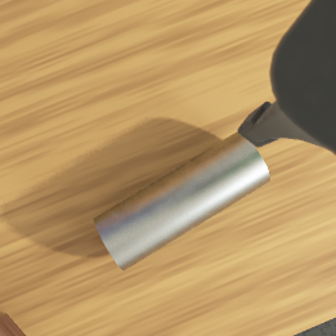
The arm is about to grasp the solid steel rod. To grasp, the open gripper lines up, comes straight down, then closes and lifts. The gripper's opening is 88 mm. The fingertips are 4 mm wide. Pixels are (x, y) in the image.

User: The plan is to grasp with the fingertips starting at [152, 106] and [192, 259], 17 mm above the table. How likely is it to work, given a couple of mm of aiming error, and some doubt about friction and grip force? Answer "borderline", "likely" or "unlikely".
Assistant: borderline
